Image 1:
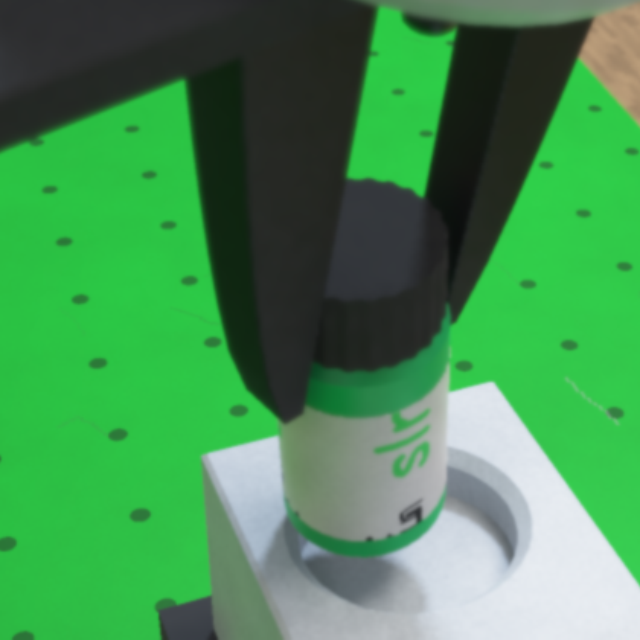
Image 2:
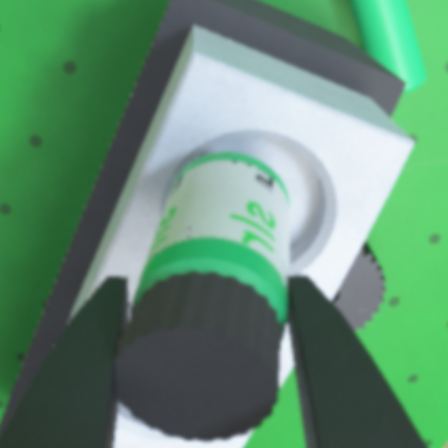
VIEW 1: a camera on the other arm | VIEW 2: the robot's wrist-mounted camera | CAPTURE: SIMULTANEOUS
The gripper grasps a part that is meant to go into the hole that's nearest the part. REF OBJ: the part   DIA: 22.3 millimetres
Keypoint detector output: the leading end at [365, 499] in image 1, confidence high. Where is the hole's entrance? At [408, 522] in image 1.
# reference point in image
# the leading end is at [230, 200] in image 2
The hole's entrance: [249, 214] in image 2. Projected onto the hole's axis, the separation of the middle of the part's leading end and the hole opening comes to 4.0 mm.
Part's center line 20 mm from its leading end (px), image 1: [362, 404]
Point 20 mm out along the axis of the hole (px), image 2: [258, 261]
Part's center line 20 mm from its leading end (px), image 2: [219, 260]
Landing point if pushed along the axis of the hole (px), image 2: [229, 192]
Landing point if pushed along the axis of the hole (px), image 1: [365, 520]
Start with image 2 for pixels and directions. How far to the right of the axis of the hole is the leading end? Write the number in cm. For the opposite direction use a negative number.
-0.33
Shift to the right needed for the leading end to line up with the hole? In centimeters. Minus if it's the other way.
+0.33
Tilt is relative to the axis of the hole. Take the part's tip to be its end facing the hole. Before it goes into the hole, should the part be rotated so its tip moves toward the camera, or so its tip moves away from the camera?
It should be rotated so its tip moves away from the camera.
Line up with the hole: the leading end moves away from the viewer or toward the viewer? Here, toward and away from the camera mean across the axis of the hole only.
Away
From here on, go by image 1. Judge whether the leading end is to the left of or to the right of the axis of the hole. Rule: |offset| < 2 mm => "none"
Left
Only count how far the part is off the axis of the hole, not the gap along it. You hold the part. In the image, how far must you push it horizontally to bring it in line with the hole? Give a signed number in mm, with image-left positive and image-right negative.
-6.1 mm
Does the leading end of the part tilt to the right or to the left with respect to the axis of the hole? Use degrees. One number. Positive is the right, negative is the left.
+0.5
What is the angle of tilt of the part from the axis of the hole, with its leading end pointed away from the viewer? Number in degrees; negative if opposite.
+10.3
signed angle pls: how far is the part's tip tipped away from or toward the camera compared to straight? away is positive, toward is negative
+10.3°
